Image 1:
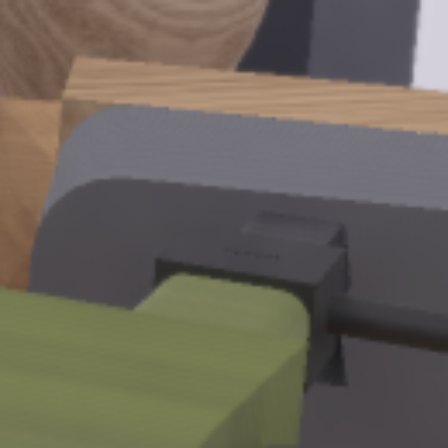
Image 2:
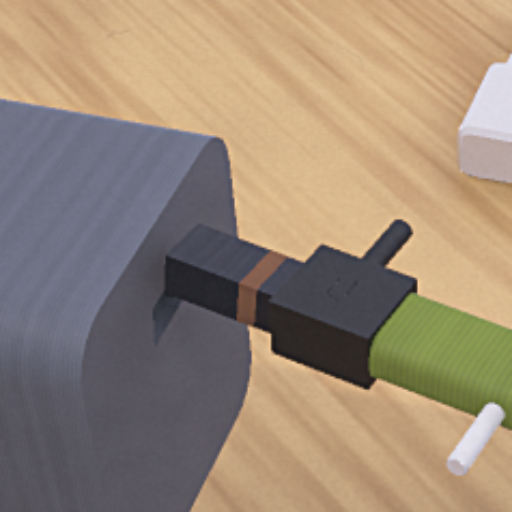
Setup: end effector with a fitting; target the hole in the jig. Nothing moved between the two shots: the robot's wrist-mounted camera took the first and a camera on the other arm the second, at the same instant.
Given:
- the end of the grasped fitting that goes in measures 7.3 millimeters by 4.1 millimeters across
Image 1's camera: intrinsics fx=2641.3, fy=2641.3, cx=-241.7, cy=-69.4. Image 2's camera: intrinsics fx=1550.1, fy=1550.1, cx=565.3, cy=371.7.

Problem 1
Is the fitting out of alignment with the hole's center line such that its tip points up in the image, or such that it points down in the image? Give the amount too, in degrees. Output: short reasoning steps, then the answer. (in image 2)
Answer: Tip at x=183, y=254
30 mm back along its center line: x=459, y=359
If it were straight, that would be at x=483, y=310
The difference has a component of 52.7 px down in the image
At about 10.67 px/mm, that's 52.7 / 10.67 = 4.9 mm
Its rear end leans asin(4.9 / 30) = 9° that way, so its tip points up in the image
Answer: Up, 9 degrees

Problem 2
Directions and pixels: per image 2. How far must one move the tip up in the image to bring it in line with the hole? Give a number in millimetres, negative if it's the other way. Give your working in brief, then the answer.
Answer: Tip at x=183, y=254, hole at x=166, y=306
Gap along the axis ≈ 2.7 mm
Pushed straight in, it lands at x=156, y=249
Its miss has a component of 54.0 px up in the image
Scale that way ≈ 10.1 px/mm
Offset = 54.0 / 10.1 = 5.3 mm
Answer: -5.3

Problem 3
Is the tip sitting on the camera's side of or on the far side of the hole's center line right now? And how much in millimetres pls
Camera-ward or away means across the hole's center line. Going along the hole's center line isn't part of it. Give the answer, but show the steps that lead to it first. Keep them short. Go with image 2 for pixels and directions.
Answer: Image 2: tip at x=183, y=254, hole at x=166, y=306
Image 1: tip at x=300, y=246, hole at x=292, y=349
Let g be the gap along the axis, d the offset away from image 2's camera, and s the offset downward in image 2
s ≈ -5.3 mm
In image 2 it looks 0.6 mm out along the axis: 0.94 g + 0.35 d + 0.01 s = 0.6
In image 1 it looks -6.7 mm out along the axis: 0.24 g + 0.81 d + 0.53 s = -6.7
Solving: g = 2.8 mm, d = -5.6 mm
Answer: Camera's side, 5.6 mm

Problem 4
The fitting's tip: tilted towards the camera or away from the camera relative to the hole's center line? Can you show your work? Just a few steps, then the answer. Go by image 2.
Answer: If it were straight, the fitting would be seen about 70° from end-on
It's seen about 62° from end-on
Its rear end leans 70 - 62 = 8° towards the camera, so its tip points away from the camera
Answer: Away

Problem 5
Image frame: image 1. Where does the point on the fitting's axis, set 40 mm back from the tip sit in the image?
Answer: x=164, y=399

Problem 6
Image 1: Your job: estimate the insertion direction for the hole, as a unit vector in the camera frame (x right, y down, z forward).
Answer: [0.16, -0.09, 0.98]

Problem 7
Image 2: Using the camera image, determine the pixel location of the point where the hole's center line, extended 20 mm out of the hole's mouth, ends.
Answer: x=357, y=342

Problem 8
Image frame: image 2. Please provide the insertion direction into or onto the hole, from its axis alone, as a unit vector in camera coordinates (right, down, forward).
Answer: [-0.98, -0.18, 0.11]

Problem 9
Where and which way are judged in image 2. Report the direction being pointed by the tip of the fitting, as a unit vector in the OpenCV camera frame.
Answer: [-0.91, -0.34, 0.24]

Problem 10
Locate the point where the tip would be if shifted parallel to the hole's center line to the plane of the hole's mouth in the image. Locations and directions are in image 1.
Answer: x=299, y=237

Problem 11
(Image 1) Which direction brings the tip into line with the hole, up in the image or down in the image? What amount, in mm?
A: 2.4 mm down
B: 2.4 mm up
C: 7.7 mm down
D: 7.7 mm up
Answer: C

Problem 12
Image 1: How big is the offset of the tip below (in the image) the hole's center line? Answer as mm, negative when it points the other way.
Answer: -7.7

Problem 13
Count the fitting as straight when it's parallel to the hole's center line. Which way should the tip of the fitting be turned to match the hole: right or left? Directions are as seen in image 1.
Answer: Left

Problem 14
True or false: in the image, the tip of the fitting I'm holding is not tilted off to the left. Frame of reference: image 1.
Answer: True
